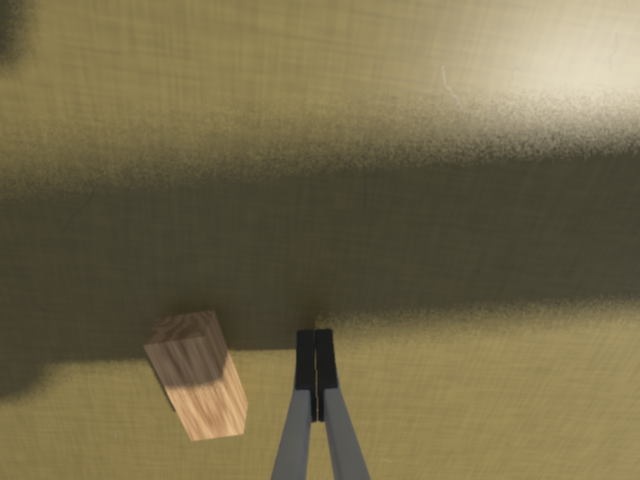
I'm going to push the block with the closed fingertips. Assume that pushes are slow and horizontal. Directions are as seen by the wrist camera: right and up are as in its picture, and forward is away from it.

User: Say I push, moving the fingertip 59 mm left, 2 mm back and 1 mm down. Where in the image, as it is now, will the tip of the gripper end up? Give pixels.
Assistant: (170, 350)

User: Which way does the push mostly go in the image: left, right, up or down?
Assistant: left

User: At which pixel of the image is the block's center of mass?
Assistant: (202, 378)

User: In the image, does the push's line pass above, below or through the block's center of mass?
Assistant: Above it

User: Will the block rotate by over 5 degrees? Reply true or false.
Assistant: true

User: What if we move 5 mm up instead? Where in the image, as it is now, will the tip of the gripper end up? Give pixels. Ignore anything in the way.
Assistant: (315, 334)

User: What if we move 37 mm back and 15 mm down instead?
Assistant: (313, 428)

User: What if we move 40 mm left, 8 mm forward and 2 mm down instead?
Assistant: (224, 345)
